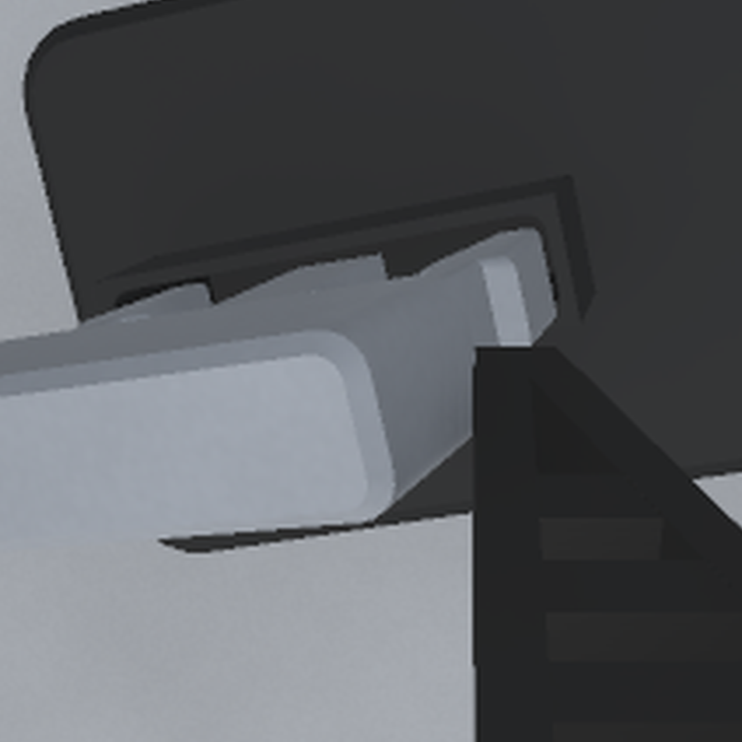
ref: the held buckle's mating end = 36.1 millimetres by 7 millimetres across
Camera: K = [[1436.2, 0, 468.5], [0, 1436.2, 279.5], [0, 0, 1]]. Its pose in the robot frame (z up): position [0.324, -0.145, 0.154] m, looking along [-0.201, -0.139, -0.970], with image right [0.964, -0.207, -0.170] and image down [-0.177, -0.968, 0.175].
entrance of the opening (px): (330, 302)
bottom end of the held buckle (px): (353, 303)
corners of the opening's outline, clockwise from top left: (109, 293), (542, 210), (563, 312), (133, 388)
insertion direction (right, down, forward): [0.17, -0.18, 0.97]
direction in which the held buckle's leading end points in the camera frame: [0.37, -0.22, 0.90]
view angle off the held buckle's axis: 30 degrees
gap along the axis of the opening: 6 mm
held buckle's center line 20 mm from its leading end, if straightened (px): (275, 363)
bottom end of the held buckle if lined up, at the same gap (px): (309, 318)
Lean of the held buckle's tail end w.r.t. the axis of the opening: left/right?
left
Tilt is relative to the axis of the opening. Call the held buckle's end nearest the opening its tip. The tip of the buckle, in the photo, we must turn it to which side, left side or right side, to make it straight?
left
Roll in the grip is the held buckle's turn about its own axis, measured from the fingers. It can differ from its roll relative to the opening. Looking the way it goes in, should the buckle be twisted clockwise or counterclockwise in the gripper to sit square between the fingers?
It should be twisted clockwise in the gripper.
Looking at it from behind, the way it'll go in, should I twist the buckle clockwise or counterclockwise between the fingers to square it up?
clockwise
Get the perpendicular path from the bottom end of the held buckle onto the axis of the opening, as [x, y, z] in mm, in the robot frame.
[-3.7, -0.5, 0.0]
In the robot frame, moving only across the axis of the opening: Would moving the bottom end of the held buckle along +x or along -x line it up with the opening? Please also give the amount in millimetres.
4 mm -x
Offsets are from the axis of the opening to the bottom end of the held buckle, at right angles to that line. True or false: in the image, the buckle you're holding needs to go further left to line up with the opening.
True
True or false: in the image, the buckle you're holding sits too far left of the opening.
False
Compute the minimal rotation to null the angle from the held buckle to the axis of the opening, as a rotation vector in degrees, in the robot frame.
[-1, 12, 0]
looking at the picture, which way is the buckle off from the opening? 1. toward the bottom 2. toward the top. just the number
2
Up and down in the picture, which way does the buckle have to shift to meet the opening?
Down
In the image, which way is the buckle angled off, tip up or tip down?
Tip up
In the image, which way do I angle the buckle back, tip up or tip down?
Tip down
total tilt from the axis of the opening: 13 degrees
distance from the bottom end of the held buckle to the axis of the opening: 4 mm
